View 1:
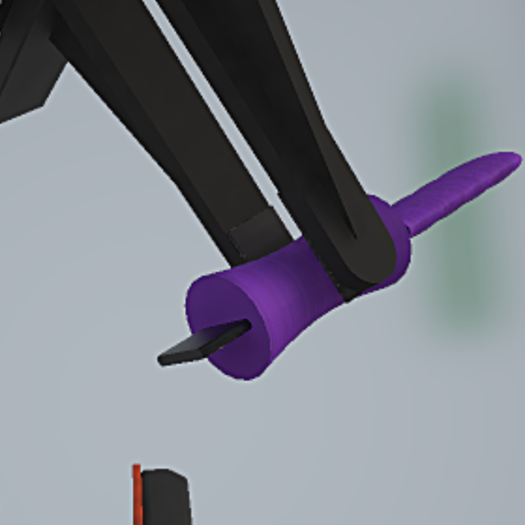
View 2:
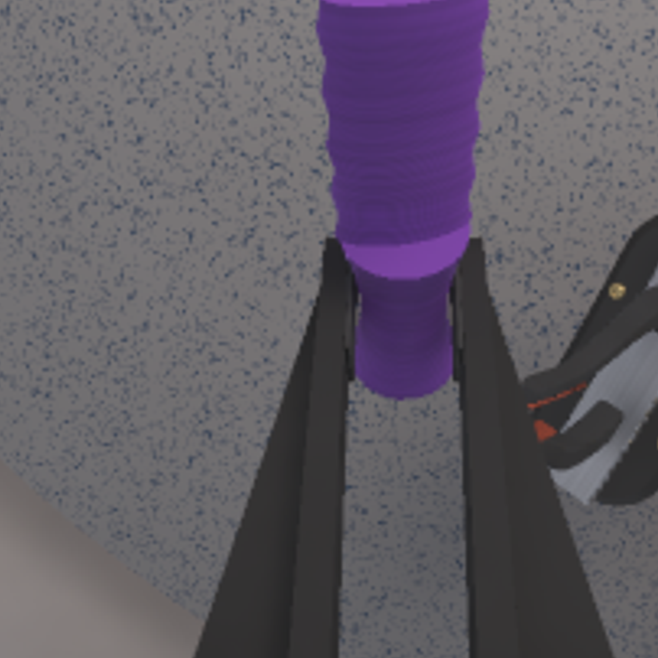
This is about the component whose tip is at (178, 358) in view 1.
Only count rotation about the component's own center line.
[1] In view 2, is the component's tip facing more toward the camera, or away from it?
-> away
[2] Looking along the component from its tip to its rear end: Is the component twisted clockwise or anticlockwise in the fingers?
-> clockwise
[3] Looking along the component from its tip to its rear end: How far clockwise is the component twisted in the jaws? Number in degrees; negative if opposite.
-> +11
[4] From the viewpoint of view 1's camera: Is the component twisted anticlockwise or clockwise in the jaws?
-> clockwise
